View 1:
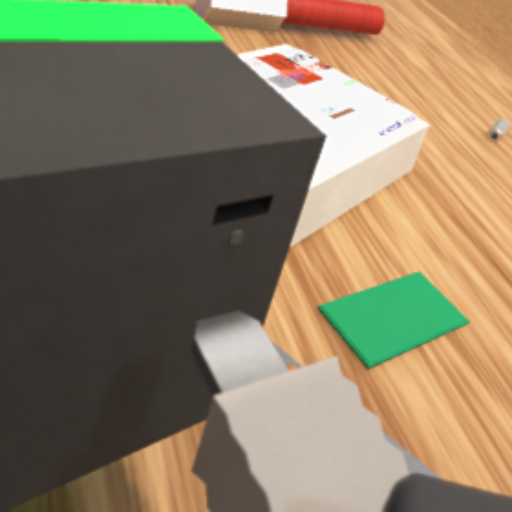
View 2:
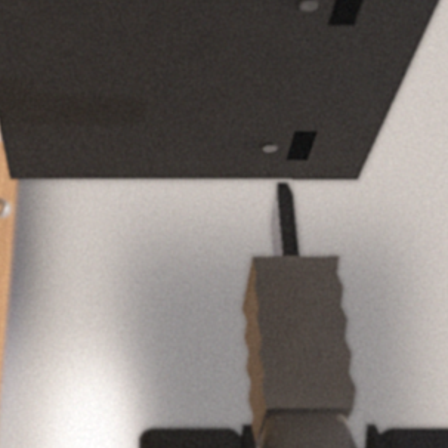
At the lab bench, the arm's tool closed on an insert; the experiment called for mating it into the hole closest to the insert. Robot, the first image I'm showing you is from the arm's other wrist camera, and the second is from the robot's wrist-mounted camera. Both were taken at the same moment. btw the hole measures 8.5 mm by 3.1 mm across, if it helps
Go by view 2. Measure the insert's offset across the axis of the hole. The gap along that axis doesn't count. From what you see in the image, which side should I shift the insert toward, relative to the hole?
The right
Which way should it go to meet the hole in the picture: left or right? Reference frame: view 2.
Right
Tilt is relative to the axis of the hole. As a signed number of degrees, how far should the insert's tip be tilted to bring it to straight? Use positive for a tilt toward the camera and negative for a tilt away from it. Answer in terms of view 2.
+6°
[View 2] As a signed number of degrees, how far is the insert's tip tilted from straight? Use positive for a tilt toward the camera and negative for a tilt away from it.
-6°
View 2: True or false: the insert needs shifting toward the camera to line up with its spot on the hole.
False
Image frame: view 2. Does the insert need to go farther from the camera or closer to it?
Farther from the camera, by 9.8 mm.
